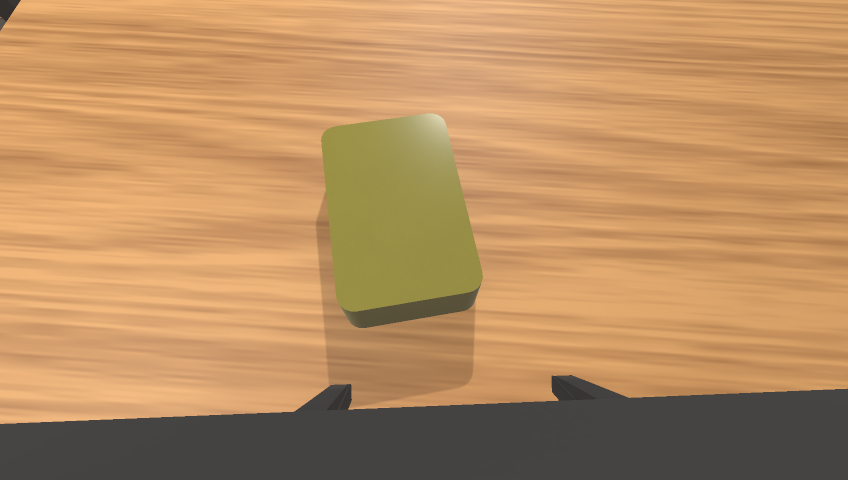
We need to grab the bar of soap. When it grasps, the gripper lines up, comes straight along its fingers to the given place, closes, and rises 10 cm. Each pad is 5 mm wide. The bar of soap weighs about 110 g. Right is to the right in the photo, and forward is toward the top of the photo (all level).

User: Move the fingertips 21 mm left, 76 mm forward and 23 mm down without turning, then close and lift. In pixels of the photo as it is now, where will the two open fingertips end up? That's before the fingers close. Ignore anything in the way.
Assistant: [324, 217] and [470, 212]

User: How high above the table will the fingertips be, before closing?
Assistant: 15 mm

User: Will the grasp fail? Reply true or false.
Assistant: false

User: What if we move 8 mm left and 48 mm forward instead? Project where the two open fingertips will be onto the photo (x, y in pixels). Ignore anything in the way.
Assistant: [339, 255] and [515, 248]

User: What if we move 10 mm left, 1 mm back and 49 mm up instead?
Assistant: [272, 374] and [564, 362]
